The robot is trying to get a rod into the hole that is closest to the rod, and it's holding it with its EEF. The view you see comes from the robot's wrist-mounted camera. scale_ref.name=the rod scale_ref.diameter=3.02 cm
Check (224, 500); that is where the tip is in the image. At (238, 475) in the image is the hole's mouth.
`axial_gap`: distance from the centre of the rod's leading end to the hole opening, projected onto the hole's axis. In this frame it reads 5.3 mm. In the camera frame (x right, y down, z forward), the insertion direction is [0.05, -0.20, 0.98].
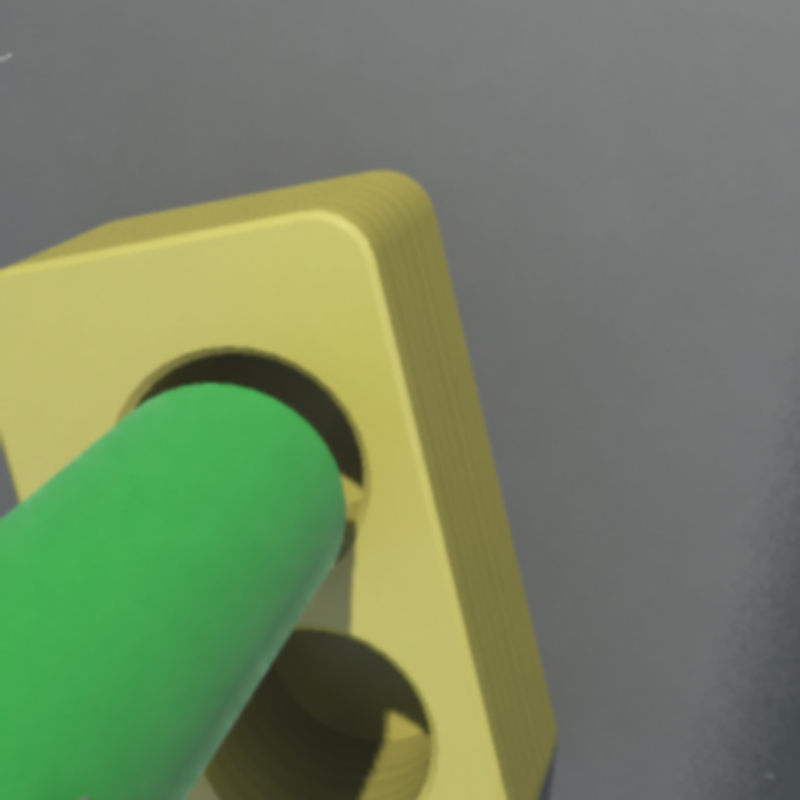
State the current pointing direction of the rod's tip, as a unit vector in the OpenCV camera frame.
[0.00, -0.20, 0.98]
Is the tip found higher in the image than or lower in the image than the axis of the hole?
Lower
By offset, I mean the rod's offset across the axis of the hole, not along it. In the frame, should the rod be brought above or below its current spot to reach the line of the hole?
Above
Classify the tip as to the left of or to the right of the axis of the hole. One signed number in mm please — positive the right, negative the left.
-0.1
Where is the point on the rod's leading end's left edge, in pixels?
(115, 500)
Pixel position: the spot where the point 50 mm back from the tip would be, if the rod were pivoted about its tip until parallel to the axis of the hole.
(37, 683)
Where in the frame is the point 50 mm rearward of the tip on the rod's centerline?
(63, 683)
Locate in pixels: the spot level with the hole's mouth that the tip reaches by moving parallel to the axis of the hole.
(238, 486)
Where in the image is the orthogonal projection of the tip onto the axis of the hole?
(224, 489)
